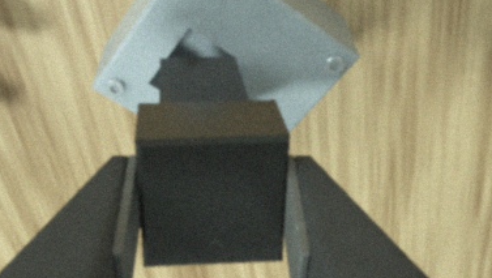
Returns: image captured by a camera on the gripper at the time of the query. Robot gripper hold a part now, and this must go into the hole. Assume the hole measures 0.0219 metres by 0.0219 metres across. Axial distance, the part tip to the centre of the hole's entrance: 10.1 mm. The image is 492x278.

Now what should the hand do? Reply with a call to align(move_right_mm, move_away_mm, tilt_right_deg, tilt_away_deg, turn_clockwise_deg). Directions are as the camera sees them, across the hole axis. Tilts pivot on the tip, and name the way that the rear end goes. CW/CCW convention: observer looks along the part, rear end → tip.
align(0.2, 0.7, -3, 10, 35)
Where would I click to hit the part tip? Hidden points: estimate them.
[198, 90]
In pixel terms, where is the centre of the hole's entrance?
[199, 75]
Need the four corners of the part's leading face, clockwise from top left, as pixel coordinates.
[164, 60], [230, 59], [229, 119], [167, 121]
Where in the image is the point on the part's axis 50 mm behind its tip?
[208, 172]
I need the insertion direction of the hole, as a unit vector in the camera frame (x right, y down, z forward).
[0.00, -0.61, 0.79]
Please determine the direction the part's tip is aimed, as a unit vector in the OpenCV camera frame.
[-0.07, -0.47, 0.88]
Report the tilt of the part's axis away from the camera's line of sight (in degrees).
20 deg
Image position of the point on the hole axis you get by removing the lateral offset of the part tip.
[198, 92]
